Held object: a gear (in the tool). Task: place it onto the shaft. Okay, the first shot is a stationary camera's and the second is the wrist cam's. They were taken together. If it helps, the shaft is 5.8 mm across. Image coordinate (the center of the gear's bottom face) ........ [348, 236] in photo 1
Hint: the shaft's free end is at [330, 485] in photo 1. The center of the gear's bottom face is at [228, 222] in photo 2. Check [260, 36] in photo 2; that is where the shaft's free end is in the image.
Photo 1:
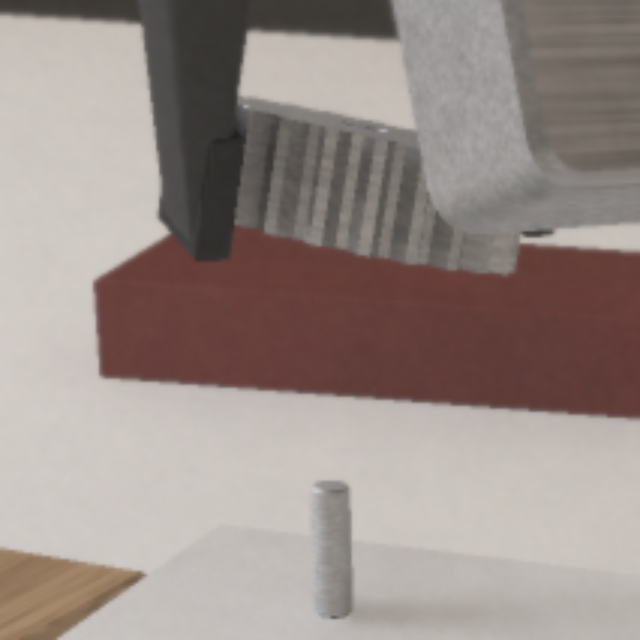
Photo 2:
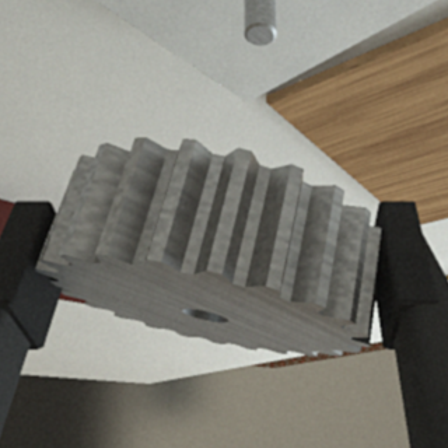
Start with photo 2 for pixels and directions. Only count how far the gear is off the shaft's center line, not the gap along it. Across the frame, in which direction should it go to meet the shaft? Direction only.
right
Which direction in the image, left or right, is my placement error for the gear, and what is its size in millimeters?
Left, 5 mm
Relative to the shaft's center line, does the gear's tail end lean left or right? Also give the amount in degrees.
12.4 deg left
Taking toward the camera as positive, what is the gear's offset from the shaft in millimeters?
-3 mm
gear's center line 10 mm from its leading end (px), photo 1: [360, 163]
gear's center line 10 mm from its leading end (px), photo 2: [213, 283]
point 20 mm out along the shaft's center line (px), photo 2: [262, 133]
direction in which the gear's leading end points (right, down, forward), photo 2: [0.19, -0.91, 0.37]
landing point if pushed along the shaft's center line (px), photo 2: [230, 45]
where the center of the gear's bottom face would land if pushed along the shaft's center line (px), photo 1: [354, 475]
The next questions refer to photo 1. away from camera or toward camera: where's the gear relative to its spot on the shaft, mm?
away from camera, 5 mm
